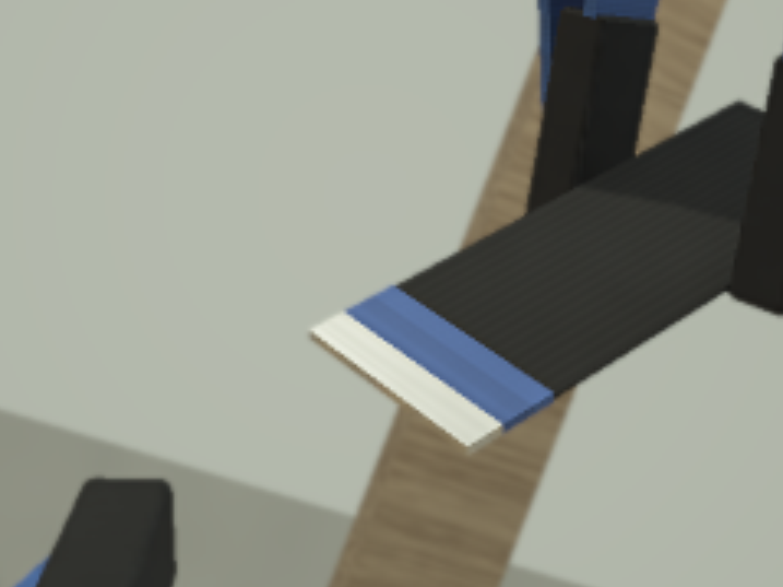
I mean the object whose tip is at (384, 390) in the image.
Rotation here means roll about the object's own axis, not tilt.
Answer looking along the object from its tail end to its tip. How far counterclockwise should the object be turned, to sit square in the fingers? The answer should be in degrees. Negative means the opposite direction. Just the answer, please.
-11

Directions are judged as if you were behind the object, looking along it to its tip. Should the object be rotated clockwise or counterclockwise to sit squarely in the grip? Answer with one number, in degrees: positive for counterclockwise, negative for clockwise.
-11

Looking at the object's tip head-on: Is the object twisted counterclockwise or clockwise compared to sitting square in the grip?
Clockwise

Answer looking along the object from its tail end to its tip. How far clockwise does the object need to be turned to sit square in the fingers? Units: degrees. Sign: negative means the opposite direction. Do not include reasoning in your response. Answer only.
11
